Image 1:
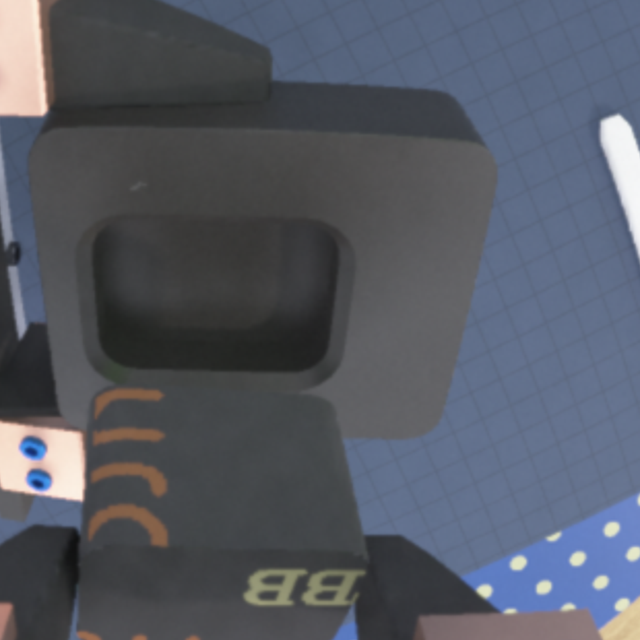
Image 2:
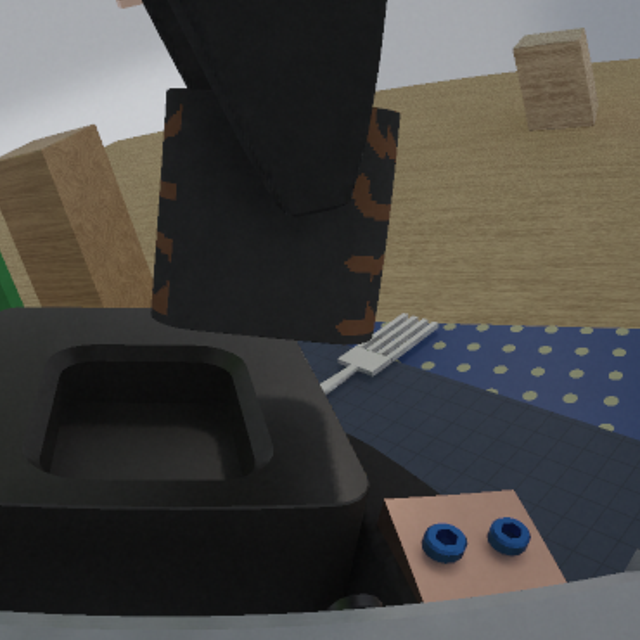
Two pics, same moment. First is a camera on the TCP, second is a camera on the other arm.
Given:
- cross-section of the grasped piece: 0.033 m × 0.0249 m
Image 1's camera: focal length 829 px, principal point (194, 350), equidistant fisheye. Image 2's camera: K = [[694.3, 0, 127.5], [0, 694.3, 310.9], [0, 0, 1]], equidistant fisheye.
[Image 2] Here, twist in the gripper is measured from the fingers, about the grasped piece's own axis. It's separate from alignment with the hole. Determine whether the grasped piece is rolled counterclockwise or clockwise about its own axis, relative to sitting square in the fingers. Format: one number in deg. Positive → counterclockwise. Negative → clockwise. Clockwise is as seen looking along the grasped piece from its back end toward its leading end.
-7

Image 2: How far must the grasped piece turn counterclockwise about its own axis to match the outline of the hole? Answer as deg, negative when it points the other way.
+7

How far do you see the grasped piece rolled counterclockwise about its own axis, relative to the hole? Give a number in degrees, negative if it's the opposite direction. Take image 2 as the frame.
-7

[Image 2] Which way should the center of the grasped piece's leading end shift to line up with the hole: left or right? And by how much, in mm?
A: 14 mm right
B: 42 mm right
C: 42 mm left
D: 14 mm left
D

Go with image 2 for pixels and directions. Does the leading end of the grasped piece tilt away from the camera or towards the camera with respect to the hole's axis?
Towards

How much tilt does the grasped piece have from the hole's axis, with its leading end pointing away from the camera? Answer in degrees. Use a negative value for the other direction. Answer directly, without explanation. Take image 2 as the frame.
-5

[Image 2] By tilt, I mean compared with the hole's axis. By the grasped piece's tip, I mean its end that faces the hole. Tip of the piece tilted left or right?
Left

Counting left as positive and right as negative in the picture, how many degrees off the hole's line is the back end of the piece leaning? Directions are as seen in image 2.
-3°

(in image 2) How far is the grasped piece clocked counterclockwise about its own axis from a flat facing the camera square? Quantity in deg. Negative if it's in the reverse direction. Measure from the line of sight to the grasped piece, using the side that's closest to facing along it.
+4
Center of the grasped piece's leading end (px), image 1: (207, 453)
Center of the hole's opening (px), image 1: (214, 309)
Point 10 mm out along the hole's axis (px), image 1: (212, 354)
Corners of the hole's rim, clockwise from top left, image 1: (86, 226), (345, 232), (326, 382), (99, 376)
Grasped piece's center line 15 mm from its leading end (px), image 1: (213, 542)
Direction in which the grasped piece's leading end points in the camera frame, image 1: [-0.04, -0.67, 0.74]
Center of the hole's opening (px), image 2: (147, 400)
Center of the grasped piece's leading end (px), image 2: (258, 299)
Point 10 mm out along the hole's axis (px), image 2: (148, 330)
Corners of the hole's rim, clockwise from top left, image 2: (63, 348), (228, 350), (263, 469), (32, 467)
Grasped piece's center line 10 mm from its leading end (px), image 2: (266, 221)
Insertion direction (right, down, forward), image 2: [-0.01, 0.94, 0.34]
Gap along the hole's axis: 15 mm
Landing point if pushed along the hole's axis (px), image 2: (249, 402)
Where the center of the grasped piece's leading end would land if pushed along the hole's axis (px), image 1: (209, 383)

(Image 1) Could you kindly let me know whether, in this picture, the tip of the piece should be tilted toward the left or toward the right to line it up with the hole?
The tip should be tilted toward the right.
